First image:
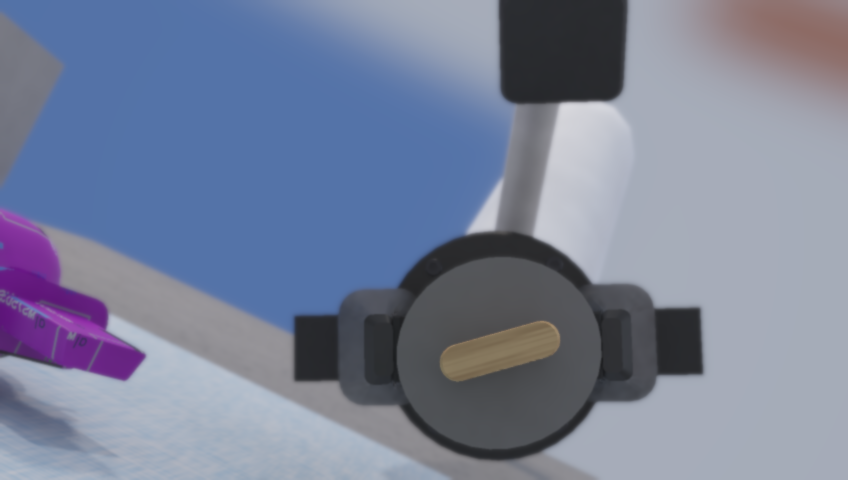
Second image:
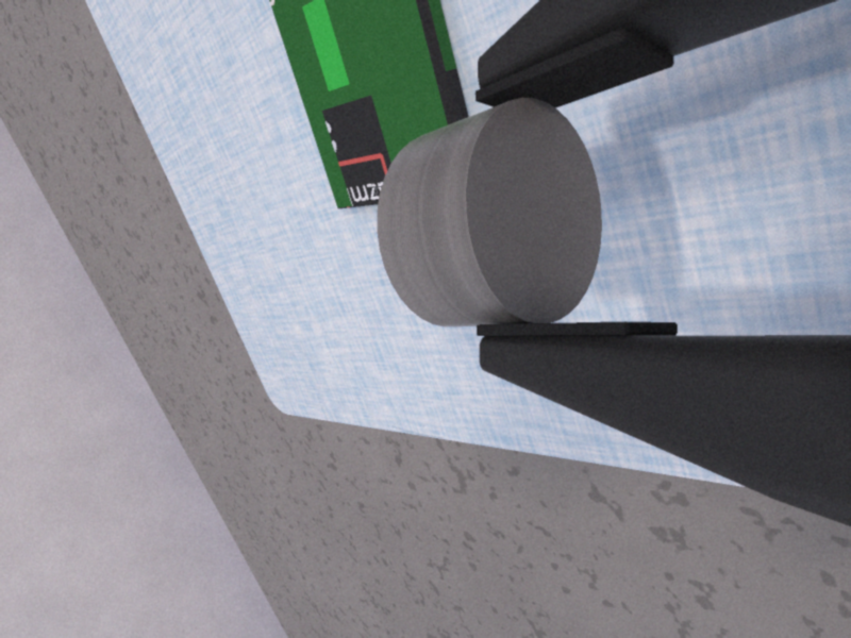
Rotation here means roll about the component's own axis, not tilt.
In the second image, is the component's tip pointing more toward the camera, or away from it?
away
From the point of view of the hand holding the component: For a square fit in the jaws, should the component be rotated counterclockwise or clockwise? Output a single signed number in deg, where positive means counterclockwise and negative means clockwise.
15
